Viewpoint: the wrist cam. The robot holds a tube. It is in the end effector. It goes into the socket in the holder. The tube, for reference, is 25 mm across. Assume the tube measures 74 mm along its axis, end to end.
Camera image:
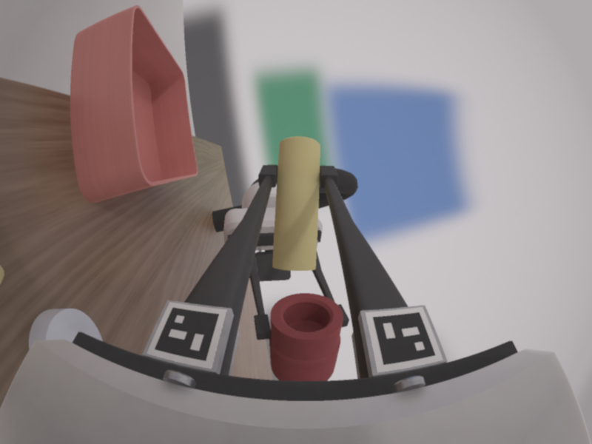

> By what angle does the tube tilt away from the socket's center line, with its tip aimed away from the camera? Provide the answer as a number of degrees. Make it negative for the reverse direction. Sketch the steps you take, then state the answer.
If it were straight, the tube would be seen about 60° from end-on
It's seen about 82° from end-on
Its tail end leans 82 - 60 = 22° away from the camera, so its tip points toward the camera
=> -22

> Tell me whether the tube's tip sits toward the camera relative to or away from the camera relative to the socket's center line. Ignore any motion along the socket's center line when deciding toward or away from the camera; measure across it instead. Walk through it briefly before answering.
Tip at [294, 267], socket at [306, 313]
Gap along the axis ≈ 31.7 mm
Pushed straight in, it lands at [292, 309]
Its miss has a component of 3.7 px away from the camera
Scale that way ≈ 0.99 px/mm
Offset = 3.7 / 0.99 = 3.7 mm
=> away

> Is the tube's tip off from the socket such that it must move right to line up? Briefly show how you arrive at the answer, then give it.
Tip at [294, 267], socket at [306, 313]
Gap along the axis ≈ 31.7 mm
Pushed straight in, it lands at [292, 309]
Its miss has a component of 14.3 px left
Scale that way ≈ 1.57 px/mm
Offset = 14.3 / 1.57 = 9.1 mm
=> yes

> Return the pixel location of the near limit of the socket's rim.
[306, 329]

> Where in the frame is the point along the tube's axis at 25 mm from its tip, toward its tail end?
[296, 224]
